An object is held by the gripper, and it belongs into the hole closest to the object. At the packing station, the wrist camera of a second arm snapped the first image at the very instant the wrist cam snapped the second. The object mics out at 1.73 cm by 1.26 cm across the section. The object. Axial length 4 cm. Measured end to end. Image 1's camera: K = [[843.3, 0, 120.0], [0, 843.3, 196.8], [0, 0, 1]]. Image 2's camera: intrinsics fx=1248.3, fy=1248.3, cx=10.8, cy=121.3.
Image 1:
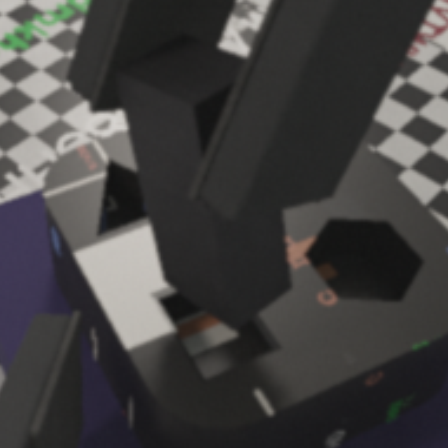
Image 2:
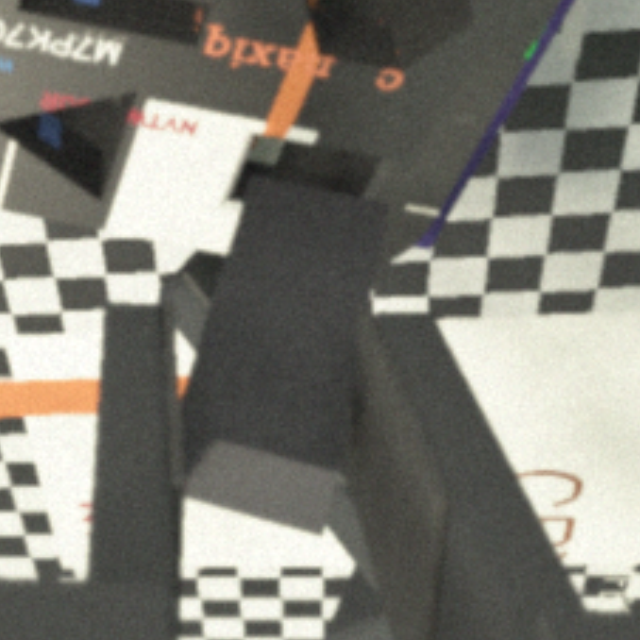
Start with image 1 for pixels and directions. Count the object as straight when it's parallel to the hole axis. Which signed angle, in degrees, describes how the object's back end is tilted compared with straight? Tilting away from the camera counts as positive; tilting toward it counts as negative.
+10°

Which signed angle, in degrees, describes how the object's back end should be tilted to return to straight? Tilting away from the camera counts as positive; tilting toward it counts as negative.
-10°

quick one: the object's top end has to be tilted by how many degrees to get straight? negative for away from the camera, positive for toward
+10°

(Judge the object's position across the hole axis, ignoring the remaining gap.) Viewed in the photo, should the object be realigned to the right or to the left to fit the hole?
Left

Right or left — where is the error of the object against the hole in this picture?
Right

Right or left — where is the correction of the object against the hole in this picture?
Left

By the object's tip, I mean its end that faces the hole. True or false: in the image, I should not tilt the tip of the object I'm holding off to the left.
False

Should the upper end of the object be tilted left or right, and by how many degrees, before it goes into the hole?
Right, 12 degrees

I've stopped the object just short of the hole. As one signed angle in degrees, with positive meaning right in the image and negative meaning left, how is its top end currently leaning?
-12°

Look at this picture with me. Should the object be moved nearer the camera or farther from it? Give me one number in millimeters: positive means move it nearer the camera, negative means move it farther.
+0.9 mm

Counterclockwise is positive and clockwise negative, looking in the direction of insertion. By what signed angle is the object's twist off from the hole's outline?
+13°

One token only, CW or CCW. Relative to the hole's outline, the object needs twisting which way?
CW

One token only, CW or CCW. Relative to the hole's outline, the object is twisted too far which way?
CCW
